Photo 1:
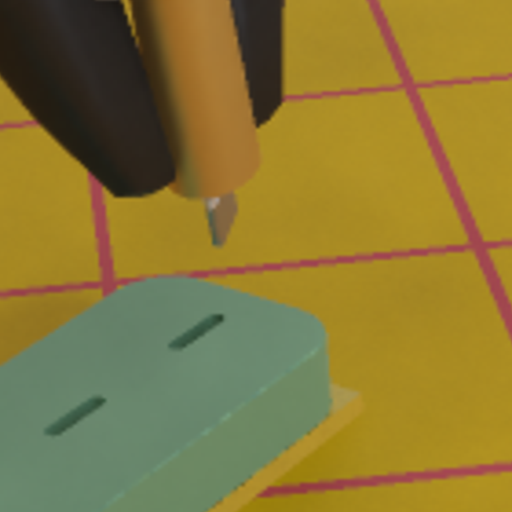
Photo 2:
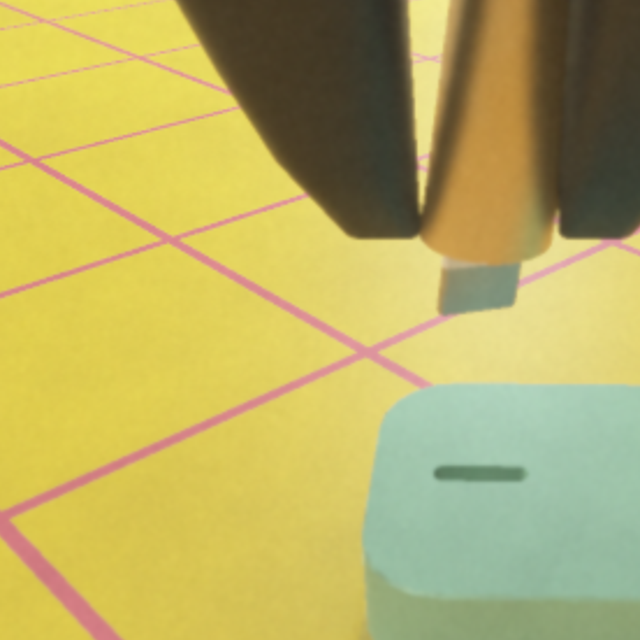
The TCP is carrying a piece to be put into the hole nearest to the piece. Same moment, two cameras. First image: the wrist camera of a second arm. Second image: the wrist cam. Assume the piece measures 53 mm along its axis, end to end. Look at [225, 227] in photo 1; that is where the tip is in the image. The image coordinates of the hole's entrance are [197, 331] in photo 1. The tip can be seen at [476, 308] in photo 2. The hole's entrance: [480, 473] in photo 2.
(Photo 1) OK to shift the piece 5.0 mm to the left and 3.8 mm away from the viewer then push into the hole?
Not yet. Tilt the piece's tail end 5° to the right and 6° away from the viewer, pivoting on its tip. Turn it 25° clockwise, as seen from its tail end. Then make that move, and guide it straight in.

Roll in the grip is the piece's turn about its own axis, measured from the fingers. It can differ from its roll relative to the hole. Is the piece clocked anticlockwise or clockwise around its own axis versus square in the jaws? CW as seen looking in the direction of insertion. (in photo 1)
anticlockwise

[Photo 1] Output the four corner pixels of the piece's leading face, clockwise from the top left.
[228, 209], [238, 208], [223, 246], [213, 247]

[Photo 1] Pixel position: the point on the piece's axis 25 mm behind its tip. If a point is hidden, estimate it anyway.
[187, 40]

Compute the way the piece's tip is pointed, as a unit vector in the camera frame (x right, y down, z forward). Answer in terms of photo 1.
[0.20, 0.75, 0.63]

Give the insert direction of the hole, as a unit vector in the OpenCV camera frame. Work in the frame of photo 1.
[0.12, 0.82, 0.56]

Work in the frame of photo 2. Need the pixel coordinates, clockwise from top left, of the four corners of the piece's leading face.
[436, 309], [509, 300], [514, 307], [441, 316]

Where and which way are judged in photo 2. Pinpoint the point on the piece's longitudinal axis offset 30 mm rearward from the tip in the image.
[516, 23]

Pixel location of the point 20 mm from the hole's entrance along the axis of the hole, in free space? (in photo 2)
[479, 305]

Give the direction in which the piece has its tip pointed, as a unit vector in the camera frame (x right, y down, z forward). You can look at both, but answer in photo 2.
[-0.12, 0.89, 0.45]

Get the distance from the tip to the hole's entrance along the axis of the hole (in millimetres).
15.8 mm

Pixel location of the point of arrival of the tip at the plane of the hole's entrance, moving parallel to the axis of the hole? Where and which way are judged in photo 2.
[477, 434]

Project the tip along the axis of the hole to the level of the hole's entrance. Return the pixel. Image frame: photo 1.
[238, 342]

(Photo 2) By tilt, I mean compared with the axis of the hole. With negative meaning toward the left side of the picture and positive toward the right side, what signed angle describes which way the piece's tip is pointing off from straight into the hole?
-7°

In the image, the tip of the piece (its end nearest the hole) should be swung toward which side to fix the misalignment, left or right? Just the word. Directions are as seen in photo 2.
right
